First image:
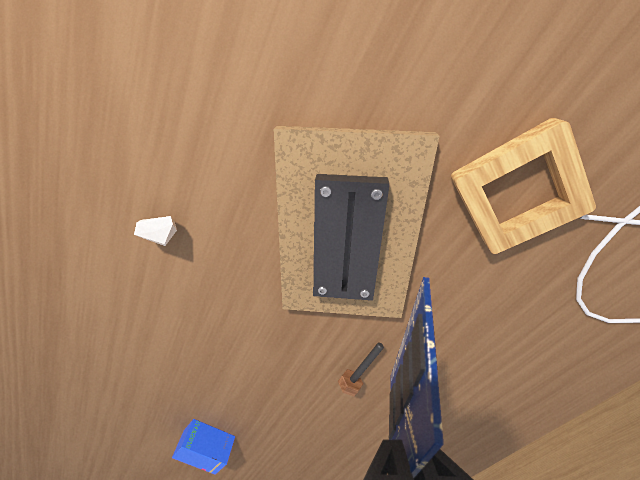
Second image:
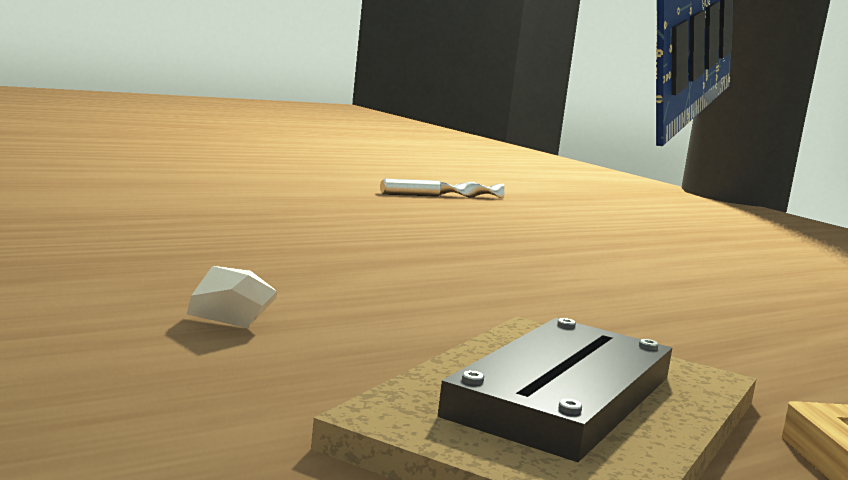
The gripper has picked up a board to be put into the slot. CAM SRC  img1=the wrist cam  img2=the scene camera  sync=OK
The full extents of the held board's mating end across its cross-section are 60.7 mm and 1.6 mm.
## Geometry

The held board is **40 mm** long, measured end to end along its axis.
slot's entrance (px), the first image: (347, 246)
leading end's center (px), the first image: (406, 335)
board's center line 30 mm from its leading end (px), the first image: (407, 434)
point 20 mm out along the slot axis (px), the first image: (347, 268)
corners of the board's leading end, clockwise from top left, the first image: (422, 278), (428, 279), (395, 374), (391, 373)
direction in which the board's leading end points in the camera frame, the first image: [0.18, -0.67, 0.72]
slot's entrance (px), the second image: (569, 362)
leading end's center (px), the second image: (696, 113)
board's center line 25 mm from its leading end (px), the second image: (698, 8)
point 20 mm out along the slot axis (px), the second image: (580, 289)
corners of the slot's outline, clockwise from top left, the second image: (515, 393), (602, 335), (613, 337), (527, 397)
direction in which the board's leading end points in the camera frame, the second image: [0.08, 0.93, 0.35]
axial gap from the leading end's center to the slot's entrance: 67.6 mm
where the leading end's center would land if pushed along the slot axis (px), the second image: (651, 375)
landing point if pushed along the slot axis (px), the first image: (386, 236)
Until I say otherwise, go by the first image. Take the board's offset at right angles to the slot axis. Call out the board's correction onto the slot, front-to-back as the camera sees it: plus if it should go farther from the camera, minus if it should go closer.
+4.1 mm
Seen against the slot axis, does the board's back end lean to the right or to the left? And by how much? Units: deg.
left, 8 deg
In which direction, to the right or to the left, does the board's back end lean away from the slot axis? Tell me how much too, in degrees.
left, 8 deg
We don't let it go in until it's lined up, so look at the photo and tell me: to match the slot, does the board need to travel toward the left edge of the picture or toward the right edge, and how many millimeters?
Toward the left edge, 20.8 mm
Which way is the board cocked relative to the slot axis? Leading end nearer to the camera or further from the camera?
nearer
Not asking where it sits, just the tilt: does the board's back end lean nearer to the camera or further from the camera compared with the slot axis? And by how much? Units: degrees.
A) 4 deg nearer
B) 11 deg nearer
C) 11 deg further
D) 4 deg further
C
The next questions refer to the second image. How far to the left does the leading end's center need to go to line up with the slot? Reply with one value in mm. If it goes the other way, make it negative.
21.1
